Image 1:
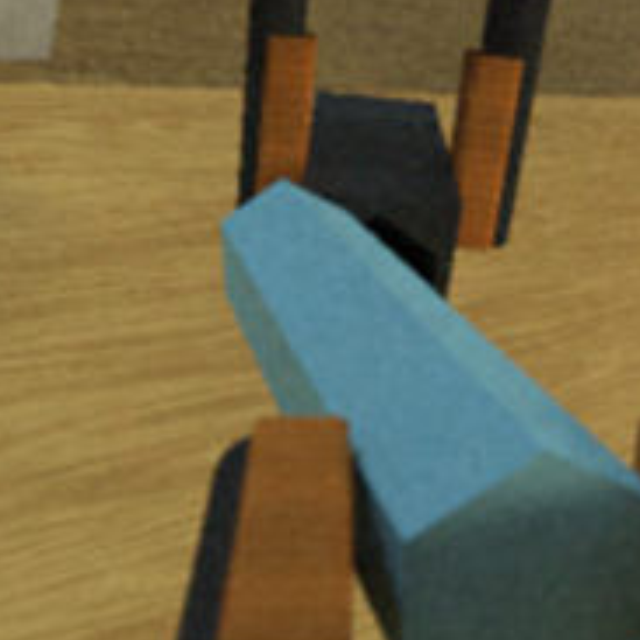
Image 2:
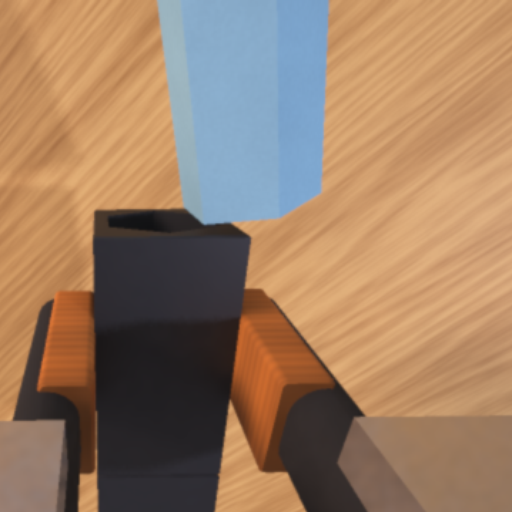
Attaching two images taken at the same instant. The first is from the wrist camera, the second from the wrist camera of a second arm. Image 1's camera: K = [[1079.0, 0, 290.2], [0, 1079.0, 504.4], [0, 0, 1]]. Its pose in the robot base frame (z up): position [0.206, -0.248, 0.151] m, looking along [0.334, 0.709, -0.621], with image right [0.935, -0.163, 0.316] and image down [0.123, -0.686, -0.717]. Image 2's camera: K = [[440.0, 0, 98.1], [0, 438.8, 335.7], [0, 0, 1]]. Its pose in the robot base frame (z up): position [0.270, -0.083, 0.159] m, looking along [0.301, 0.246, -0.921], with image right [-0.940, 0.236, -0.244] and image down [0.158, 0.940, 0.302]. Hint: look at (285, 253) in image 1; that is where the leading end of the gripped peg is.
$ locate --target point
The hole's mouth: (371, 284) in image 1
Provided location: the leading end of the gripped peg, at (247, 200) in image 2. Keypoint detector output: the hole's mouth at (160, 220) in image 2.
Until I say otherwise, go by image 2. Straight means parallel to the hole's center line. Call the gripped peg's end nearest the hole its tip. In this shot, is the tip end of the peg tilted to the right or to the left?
It's tilted to the right.

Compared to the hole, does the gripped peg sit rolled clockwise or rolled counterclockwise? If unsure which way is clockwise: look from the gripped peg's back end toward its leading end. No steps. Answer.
Counterclockwise

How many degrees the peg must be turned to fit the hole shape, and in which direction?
6.6° clockwise

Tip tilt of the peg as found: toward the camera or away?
As found, the tip is tilted 10.1° away from the camera.

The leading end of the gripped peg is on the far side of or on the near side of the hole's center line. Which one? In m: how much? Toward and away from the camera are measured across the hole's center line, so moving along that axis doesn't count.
0.0023 m to the near side

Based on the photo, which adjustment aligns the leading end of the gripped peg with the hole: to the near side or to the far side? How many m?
0.0023 m to the far side

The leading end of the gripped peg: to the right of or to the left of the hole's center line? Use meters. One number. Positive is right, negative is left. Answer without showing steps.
0.0173

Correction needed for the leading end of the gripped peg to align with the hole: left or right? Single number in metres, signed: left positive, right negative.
0.0173
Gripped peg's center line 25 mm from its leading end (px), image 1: (312, 290)
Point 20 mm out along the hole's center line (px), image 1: (373, 328)
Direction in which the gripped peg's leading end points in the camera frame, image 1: [-0.18, -0.44, 0.88]
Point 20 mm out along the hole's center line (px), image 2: (165, 117)
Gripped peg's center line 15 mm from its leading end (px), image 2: (243, 118)
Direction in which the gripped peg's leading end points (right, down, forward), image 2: [0.23, 0.82, 0.52]
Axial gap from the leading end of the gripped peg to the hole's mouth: 0.0048 m
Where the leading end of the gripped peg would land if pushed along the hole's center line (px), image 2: (244, 224)
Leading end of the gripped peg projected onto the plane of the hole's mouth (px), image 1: (286, 244)

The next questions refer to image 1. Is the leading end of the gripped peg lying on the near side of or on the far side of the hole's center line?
Near side

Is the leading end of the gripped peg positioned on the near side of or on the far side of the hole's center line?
Near side

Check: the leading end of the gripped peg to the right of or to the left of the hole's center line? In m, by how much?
0.0160 m left

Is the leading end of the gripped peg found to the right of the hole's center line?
No
